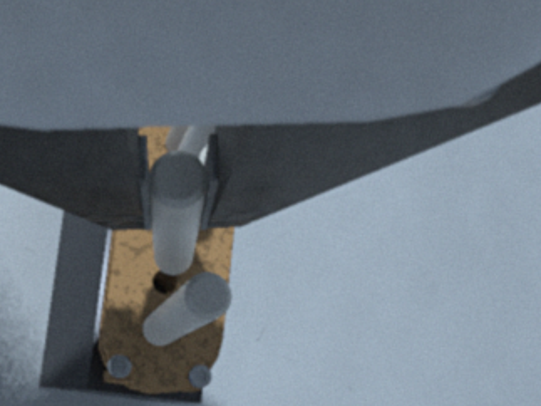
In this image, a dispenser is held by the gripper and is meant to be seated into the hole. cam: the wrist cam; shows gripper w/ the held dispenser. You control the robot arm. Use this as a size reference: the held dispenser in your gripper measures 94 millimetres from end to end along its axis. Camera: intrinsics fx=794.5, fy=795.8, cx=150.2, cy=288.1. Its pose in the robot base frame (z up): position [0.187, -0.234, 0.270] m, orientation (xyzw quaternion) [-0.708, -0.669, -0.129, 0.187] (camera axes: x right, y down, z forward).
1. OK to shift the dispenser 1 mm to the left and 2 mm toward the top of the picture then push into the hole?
No. That move goes the wrong way. Tilt the dispenser's rear end 8° to the right, pivoting on its leading end. Shift the dispenser 1 mm to the left and 2 mm toward the bottom of the picture. Then push it straight in.
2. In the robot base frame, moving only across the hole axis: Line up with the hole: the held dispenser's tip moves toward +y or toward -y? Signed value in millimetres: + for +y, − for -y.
-2
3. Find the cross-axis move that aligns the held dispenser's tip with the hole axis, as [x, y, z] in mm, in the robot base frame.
[1.4, -1.6, -0.4]
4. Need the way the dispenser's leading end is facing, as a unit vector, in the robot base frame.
[0.07, 0.44, -0.89]
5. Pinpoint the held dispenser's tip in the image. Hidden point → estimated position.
[172, 273]
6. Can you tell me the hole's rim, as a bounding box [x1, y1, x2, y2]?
[152, 269, 177, 294]
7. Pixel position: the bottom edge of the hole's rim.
[164, 294]
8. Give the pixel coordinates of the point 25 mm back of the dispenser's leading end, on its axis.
[173, 257]
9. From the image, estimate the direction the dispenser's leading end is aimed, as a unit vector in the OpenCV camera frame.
[0.02, 0.14, 0.99]
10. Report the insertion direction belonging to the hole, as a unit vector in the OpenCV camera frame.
[-0.13, 0.14, 0.98]
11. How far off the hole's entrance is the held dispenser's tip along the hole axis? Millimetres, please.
Unclear when looking along the axis: probably 0 to 17 mm. A side view would settle it.
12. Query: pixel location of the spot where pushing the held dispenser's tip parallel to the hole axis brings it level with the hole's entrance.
[170, 276]
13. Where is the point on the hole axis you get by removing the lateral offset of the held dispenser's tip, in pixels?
[166, 279]
